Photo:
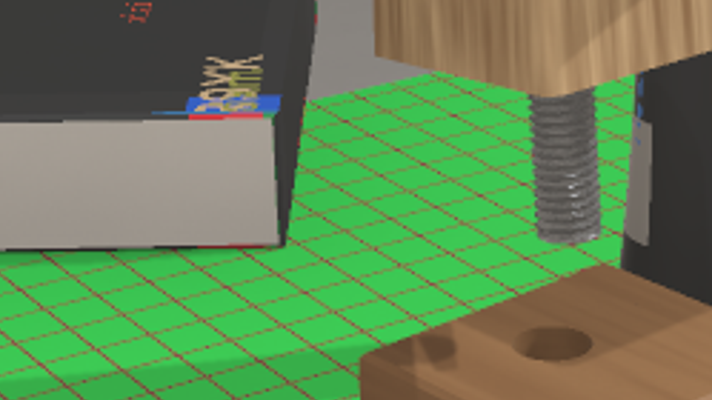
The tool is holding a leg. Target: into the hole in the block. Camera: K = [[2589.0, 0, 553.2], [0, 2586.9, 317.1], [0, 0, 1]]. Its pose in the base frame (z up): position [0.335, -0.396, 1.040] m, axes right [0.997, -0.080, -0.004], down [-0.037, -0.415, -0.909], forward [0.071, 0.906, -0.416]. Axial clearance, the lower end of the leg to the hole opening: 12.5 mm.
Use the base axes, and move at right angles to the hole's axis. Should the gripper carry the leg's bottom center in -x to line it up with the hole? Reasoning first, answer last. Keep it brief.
Move right ≈ -2.0 mm, along [1.00, -0.08, 0.00]
Move away from the camera ≈ -3.3 mm, along [0.08, 1.00, 0.00]
x: -2.0 × 1.0 + -3.3 × 0.08 = -2.3 mm
Answer: Yes

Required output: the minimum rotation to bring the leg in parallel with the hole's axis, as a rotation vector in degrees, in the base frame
[4, 3, 0]

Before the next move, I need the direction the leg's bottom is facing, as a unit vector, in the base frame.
[0.04, -0.07, -1.00]

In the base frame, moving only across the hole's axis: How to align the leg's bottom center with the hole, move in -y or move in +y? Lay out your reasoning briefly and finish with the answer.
Move right ≈ -2.0 mm, along [1.00, -0.08, 0.00]
Move away from the camera ≈ -3.3 mm, along [0.08, 1.00, 0.00]
y: -2.0 × -0.08 + -3.3 × 1.0 = -3.1 mm
Answer: -y

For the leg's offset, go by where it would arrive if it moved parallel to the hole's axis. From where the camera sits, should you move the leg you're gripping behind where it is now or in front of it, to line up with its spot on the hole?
In front

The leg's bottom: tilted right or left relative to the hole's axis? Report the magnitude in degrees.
Right, 3°

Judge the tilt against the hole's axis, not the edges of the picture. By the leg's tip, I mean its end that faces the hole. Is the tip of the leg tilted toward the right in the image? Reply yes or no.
yes

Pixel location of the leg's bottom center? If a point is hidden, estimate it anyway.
[569, 234]

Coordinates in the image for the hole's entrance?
[552, 343]

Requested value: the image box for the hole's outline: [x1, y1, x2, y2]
[511, 326, 592, 360]

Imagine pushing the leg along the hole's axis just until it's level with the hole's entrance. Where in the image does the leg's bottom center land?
[569, 331]

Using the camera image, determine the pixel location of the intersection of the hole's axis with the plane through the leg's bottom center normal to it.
[551, 245]
